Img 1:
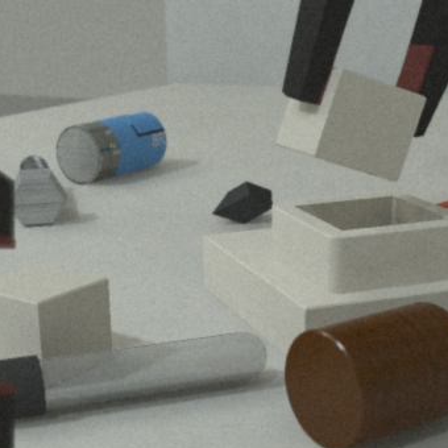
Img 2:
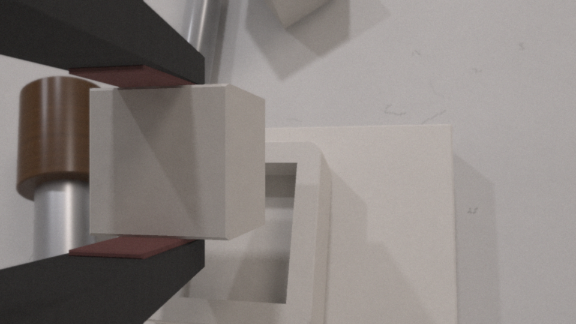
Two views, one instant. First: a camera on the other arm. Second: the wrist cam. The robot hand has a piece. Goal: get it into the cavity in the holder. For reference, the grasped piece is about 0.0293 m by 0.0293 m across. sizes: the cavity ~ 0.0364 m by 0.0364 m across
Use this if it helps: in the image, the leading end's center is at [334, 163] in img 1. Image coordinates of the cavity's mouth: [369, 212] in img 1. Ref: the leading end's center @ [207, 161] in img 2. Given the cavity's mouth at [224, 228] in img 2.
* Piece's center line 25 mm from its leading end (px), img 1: [360, 84]
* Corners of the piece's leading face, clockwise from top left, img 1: [277, 145], [352, 168], [394, 182], [314, 157]
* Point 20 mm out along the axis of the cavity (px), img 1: [371, 149]
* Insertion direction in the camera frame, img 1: [0.03, 0.95, 0.32]
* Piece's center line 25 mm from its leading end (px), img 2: [159, 161]
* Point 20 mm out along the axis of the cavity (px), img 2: [194, 208]
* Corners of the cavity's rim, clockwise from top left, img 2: [171, 163], [297, 162], [286, 304], [149, 295]
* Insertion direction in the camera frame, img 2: [0.23, 0.34, 0.91]
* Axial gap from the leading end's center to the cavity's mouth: 16.6 mm
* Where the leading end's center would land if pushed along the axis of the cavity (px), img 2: [230, 183]
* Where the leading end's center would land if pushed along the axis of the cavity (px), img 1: [333, 215]

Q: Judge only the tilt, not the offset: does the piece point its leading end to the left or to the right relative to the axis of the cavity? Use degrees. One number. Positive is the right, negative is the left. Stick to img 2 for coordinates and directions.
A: 0

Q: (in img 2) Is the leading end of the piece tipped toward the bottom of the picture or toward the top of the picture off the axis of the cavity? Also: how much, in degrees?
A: Up, 20°

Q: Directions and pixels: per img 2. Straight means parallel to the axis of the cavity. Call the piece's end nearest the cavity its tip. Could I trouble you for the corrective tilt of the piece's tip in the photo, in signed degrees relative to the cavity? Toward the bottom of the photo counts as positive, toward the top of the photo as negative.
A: +20°

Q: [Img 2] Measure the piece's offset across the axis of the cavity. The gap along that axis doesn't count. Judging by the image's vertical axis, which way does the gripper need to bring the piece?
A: Down

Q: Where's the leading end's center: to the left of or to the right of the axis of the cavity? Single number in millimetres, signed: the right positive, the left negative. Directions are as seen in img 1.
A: -11.1

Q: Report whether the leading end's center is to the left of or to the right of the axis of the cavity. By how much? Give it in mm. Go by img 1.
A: Left, 11.1 mm
